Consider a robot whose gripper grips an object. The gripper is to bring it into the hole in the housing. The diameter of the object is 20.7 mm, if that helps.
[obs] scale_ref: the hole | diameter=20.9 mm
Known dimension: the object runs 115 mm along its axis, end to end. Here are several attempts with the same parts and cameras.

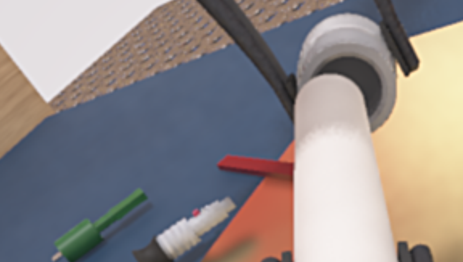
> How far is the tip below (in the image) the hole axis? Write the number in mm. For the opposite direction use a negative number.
4.4
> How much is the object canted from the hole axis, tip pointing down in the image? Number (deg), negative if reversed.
-6.5
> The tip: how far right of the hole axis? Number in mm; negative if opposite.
-5.2
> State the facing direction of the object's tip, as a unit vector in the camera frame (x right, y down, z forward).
[-0.02, -0.53, 0.85]

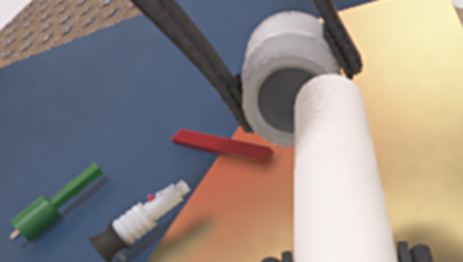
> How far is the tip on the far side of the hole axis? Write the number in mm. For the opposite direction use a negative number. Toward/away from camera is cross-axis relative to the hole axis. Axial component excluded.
0.5
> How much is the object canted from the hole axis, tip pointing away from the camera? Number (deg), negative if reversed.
-0.8
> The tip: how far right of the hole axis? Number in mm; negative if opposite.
11.5
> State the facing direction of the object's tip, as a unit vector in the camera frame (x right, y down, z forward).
[-0.02, -0.53, 0.85]
